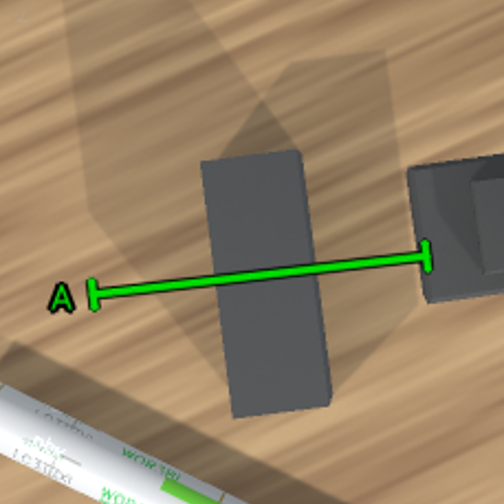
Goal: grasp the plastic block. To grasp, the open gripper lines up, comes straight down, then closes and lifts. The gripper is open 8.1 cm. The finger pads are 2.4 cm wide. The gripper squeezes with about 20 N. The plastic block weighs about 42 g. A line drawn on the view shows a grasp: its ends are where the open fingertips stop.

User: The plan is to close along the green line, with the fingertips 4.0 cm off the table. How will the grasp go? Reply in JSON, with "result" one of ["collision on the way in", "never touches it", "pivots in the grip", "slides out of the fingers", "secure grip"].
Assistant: {"result": "never touches it"}
